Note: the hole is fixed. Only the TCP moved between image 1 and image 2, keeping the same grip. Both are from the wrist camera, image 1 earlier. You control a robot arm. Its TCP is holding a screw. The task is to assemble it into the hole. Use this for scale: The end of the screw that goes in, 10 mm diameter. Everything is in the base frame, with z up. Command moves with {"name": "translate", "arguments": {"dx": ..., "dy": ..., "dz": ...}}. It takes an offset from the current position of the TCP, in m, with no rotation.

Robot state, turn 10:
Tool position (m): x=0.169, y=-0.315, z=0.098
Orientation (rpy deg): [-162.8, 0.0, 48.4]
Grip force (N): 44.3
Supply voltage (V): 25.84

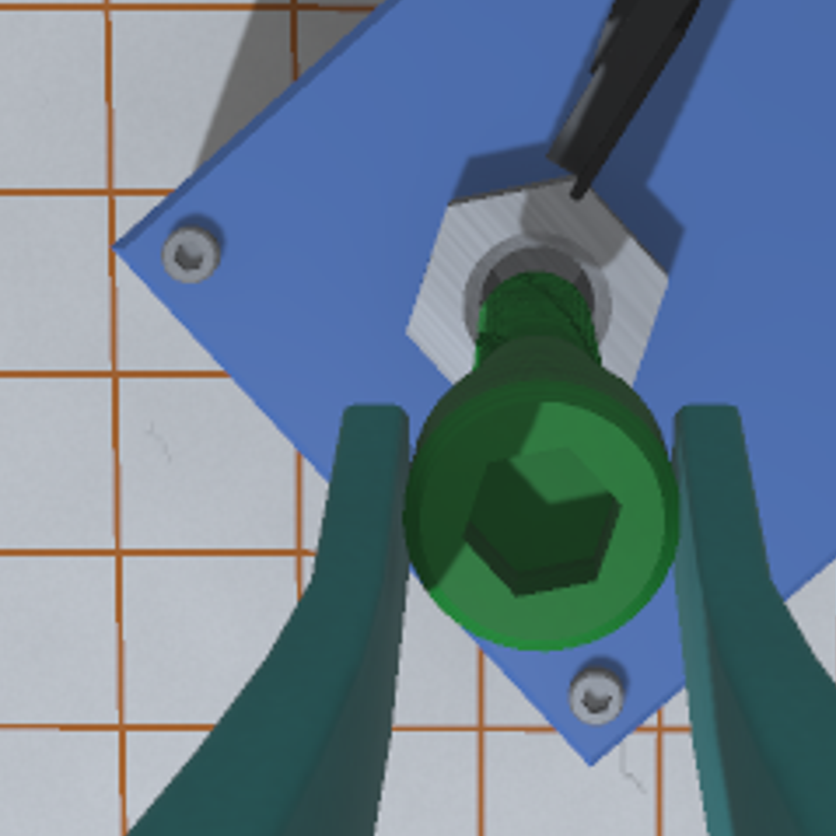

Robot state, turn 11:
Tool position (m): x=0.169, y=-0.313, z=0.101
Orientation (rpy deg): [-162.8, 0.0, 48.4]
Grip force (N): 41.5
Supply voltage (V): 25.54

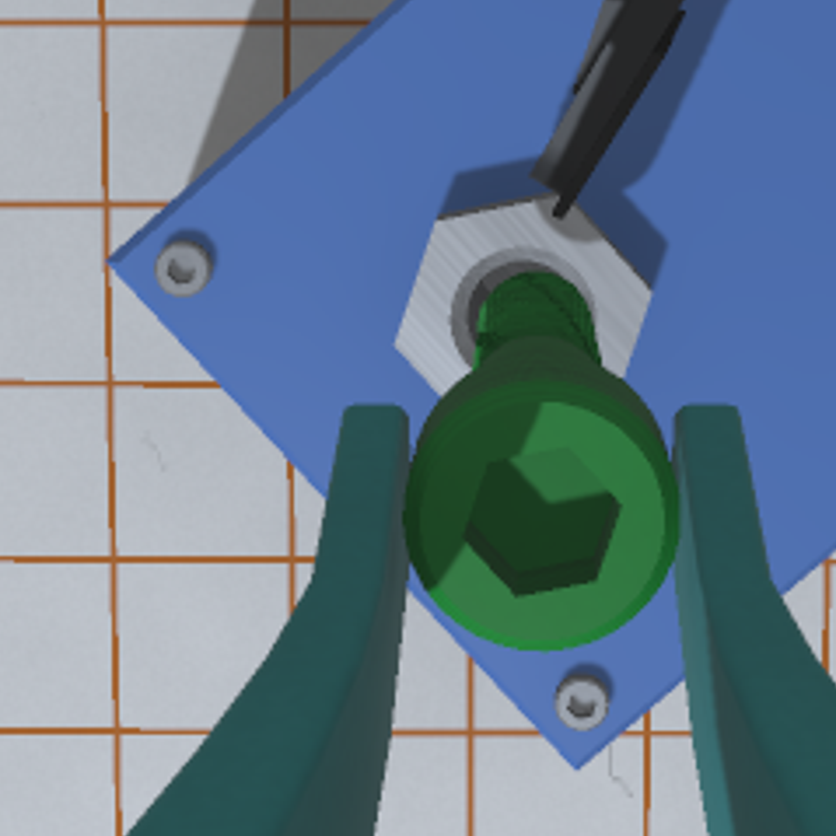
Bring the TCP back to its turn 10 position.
{"name": "translate", "arguments": {"dx": 0.000, "dy": -0.002, "dz": -0.003}}

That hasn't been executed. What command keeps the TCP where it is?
{"name": "translate", "arguments": {"dx": 0.000, "dy": 0.000, "dz": 0.000}}
